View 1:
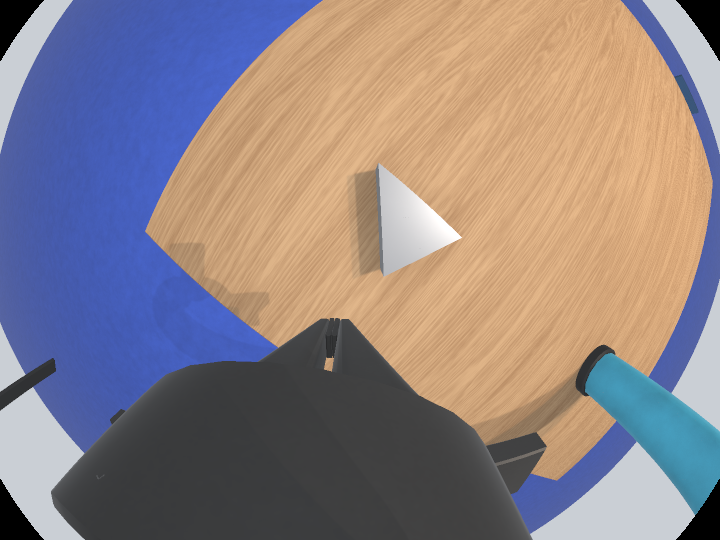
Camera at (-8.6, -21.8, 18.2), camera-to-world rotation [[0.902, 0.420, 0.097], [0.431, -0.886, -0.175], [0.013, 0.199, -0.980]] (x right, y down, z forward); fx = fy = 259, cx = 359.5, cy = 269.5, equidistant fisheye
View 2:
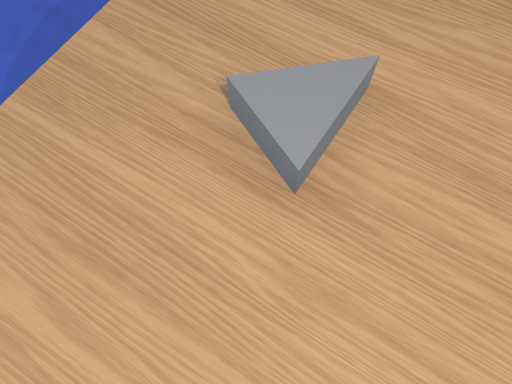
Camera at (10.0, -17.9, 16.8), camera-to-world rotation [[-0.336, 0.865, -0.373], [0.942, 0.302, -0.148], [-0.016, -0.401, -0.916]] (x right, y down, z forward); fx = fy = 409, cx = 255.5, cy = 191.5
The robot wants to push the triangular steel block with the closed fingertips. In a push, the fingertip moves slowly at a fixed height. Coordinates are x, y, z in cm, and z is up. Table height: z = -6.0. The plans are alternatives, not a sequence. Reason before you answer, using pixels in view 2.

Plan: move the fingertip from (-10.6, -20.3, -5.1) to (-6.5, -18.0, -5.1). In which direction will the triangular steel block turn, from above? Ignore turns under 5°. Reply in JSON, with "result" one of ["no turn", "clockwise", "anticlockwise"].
Center of mass: (300, 113)
Path: (328, 49) to (344, 105)
Looking along the push, its line passes 3.1 cm left of the center of mass.
Pushing on the left turns it clockwise.
Answer: {"result": "clockwise"}

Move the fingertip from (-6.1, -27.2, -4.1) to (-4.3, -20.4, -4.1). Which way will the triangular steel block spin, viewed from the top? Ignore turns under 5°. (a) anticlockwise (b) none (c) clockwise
Center of mass: (300, 113)
Path: (208, 63) to (301, 113)
Looking along the push, its line passes 0.1 cm right of the center of mass.
The fingertip meets that side 47° from head-on, so it slides along it, and the force ends up right of the center of mass.
That turns it counterclockwise.
Answer: a

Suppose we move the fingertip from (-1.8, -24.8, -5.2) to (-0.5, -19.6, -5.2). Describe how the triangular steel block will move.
Center of mass: (300, 113)
Path: (220, 136) to (292, 178)
Looking along the push, its line passes 3.6 cm right of the center of mass.
Pushing on the right turns it counterclockwise.
Answer: It slides, and turns counterclockwise by about 15° (seen from above).

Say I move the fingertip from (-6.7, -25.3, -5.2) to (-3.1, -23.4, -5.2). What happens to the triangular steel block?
Center of mass: (300, 113)
Path: (239, 74) to (248, 124)
Looking along the push, its line passes 3.2 cm right of the center of mass.
Pushing on the right turns it counterclockwise.
Answer: It slides, and turns counterclockwise by about 35° (seen from above).
